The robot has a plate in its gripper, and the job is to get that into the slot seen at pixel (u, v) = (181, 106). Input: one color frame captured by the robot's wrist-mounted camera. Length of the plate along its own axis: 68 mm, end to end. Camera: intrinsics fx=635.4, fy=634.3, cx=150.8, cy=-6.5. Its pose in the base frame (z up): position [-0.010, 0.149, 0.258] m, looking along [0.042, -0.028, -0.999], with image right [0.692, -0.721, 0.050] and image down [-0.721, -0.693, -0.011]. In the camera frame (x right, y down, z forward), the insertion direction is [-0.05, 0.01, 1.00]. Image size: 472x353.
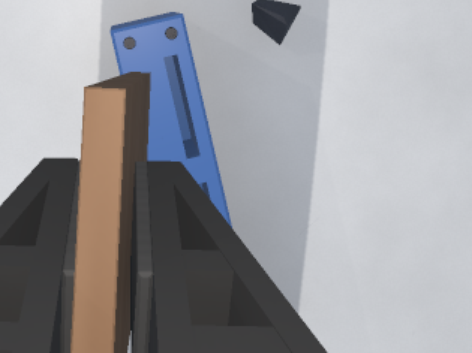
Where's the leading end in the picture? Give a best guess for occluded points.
[137, 159]

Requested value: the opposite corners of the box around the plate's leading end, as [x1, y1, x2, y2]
[123, 71, 151, 249]

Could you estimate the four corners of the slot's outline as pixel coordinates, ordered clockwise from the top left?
[163, 57], [177, 54], [200, 155], [186, 159]

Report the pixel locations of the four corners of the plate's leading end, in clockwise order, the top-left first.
[131, 71], [151, 72], [143, 249], [123, 248]

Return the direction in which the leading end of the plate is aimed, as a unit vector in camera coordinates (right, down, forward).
[0.04, 0.10, 0.99]

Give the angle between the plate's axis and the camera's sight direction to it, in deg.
9°

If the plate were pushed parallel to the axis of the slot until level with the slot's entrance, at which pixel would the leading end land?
[130, 94]

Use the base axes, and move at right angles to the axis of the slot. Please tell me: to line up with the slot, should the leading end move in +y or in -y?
-y

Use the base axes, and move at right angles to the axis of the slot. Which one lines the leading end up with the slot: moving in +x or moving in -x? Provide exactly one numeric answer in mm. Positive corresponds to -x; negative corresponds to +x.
-9.0

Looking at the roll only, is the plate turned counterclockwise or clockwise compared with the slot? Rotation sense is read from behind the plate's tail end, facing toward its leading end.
clockwise

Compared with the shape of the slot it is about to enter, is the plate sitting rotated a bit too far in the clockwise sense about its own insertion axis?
Yes

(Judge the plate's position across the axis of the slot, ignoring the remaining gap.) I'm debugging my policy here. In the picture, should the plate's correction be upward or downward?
Downward

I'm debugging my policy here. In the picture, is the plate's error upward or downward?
Upward

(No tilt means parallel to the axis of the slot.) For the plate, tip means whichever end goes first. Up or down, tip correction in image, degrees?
Up 5°

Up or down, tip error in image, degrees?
Down 5°

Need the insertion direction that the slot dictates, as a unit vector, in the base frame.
[0.00, 0.00, -1.00]

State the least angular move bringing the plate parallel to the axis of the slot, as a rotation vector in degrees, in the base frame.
[7, 0, 0]

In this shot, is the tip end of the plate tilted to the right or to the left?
It's tilted to the right.

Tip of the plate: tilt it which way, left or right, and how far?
5° to the left
